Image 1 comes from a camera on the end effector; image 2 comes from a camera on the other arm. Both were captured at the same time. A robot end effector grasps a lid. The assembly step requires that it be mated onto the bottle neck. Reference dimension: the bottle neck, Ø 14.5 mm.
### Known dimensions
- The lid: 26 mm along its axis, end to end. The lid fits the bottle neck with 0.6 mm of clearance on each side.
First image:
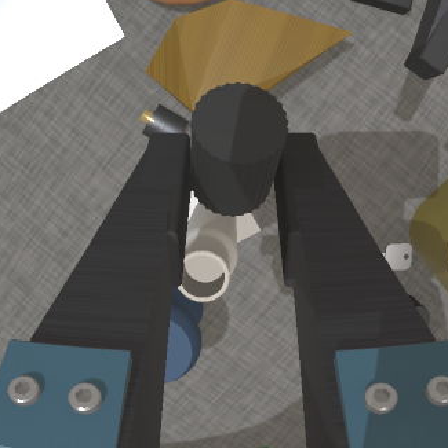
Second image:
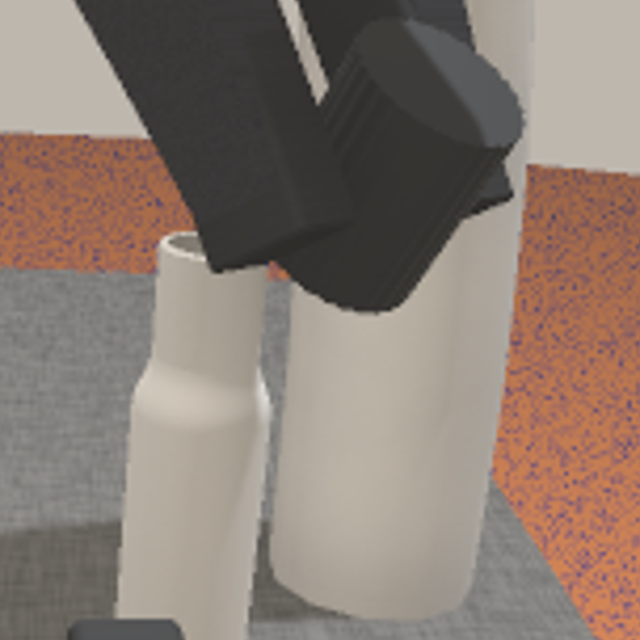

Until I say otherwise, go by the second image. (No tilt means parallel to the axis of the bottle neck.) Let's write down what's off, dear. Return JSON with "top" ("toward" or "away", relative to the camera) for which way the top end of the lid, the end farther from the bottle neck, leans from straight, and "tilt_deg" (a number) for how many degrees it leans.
{"top": "toward", "tilt_deg": 26.4}

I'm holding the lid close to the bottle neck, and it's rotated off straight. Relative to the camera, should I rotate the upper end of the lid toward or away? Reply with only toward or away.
away

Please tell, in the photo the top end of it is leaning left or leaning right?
right

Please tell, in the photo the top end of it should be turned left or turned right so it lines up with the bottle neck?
left

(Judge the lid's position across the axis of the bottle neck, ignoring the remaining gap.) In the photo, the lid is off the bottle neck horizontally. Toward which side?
The right side

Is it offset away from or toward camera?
Toward

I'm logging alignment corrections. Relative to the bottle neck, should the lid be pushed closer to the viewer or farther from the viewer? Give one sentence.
It should be pushed farther from the viewer.
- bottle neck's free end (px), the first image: (202, 276)
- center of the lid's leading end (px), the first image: (230, 179)
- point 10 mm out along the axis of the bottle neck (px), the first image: (199, 288)
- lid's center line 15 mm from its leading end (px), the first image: (235, 148)
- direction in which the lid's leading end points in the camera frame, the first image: [-0.08, 0.58, 0.81]
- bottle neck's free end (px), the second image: (214, 244)
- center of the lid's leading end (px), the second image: (336, 248)
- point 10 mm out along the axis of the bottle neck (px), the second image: (219, 170)
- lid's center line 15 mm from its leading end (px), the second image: (395, 155)
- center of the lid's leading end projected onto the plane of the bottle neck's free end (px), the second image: (330, 307)
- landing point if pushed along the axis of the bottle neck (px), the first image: (230, 176)
